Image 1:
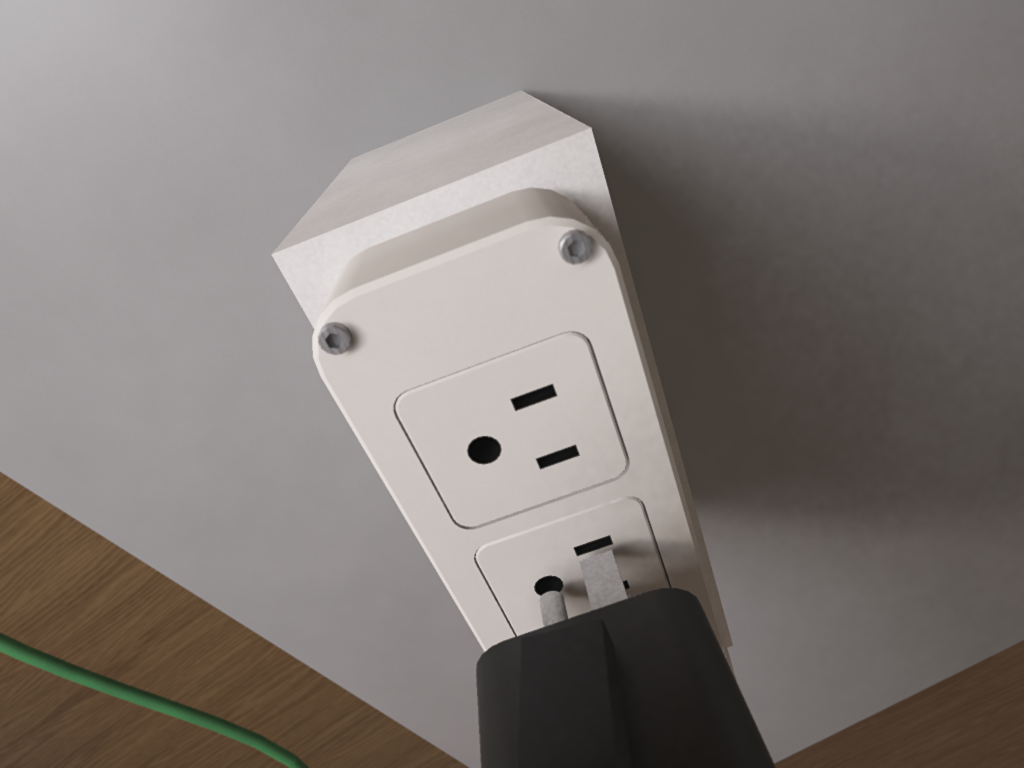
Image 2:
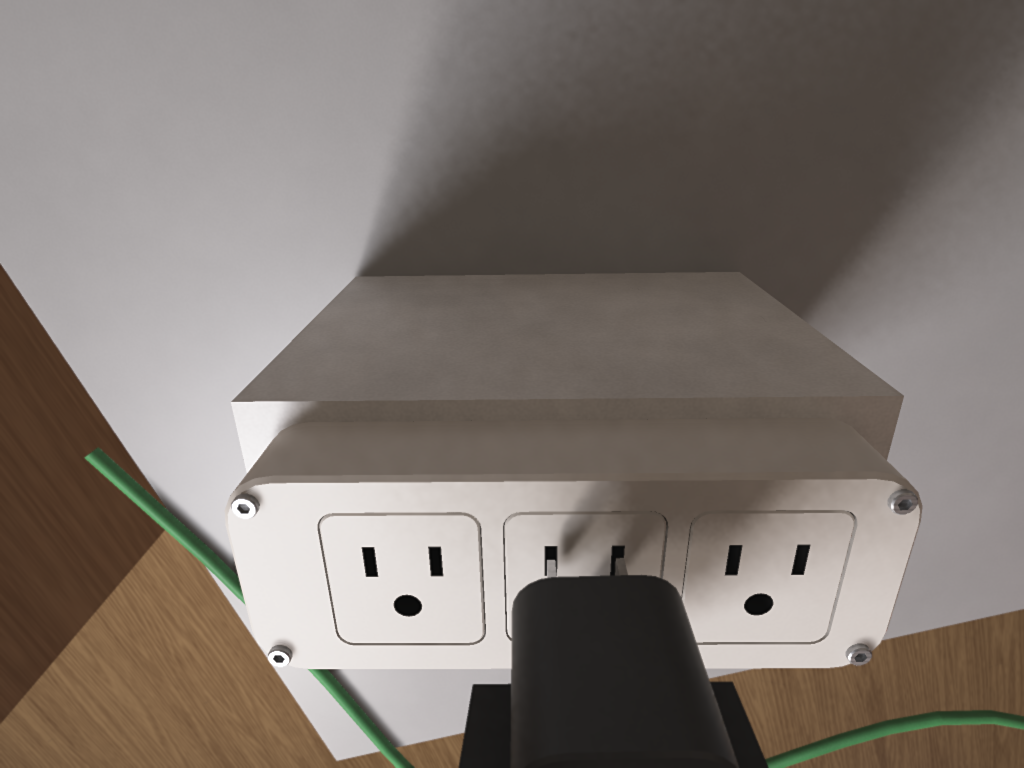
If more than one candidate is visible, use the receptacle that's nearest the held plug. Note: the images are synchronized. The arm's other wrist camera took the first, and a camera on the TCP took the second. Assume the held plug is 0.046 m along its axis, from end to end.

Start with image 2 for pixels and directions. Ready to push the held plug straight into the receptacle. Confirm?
Yes. It's lined up and straight, so guide it straight in.
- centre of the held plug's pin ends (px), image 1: (580, 587)
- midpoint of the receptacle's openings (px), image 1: (577, 576)
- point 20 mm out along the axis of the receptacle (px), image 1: (600, 667)
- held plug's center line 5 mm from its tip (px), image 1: (585, 608)
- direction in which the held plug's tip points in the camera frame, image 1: [-0.10, -0.49, 0.87]
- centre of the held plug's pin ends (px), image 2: (584, 592)
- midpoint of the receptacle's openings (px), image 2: (583, 582)
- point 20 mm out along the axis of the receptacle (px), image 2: (594, 666)
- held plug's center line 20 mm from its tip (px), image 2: (597, 681)
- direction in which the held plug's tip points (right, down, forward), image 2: [0.00, -0.41, 0.91]
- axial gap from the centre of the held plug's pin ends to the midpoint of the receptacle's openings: 2.8 mm
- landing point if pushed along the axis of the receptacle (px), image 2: (583, 581)
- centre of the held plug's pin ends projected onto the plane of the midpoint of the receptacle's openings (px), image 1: (577, 576)
